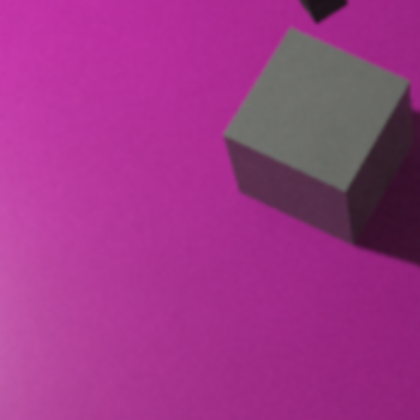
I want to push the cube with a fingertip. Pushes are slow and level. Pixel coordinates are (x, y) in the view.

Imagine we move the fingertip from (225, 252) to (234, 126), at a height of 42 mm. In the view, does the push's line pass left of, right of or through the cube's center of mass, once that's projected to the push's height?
Left of it

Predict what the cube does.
It slides, and turns clockwise by about 25° (seen from above).
